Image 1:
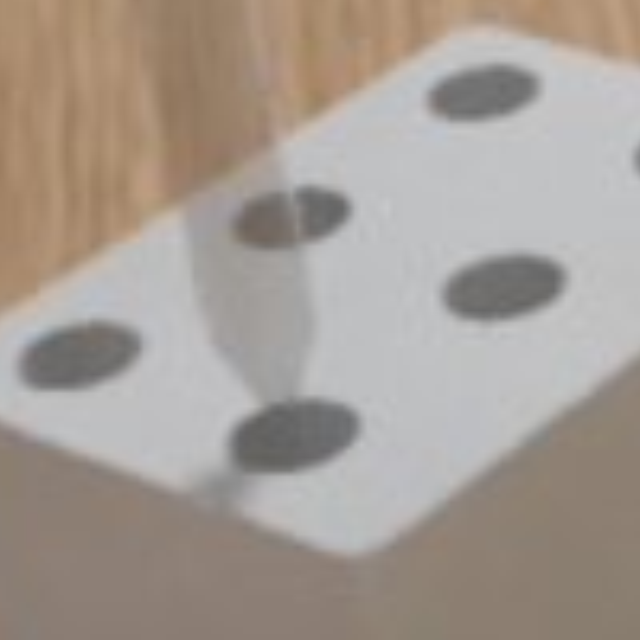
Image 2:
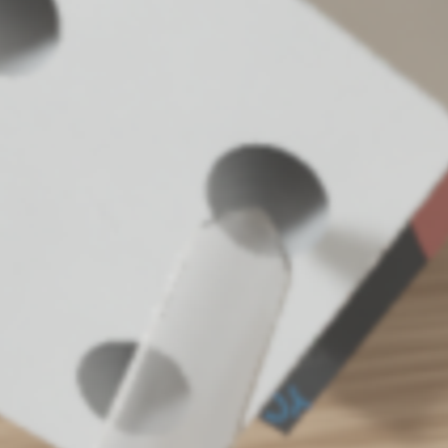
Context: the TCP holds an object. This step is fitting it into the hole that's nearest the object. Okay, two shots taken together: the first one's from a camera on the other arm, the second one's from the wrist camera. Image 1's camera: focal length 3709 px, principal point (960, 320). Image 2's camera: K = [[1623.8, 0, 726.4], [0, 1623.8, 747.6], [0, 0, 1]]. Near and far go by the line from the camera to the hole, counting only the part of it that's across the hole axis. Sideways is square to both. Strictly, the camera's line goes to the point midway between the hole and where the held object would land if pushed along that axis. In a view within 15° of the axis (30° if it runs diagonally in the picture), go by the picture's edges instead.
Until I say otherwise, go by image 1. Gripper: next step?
Shift the object 1.0 mm toward the viewer. Then guide it straight in.
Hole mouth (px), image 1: (292, 435)
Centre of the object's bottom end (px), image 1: (281, 408)
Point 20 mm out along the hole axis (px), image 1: (251, 250)
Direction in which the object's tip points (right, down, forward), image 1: [0.09, 0.84, 0.53]
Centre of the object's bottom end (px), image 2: (256, 220)
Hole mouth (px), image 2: (268, 202)
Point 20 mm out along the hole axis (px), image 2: (229, 303)
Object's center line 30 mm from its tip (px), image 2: (193, 381)
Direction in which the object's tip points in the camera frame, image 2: [-0.02, -0.71, 0.71]
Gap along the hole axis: 2.5 mm
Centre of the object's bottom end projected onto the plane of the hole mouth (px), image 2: (260, 208)
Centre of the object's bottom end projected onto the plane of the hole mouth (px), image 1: (286, 431)
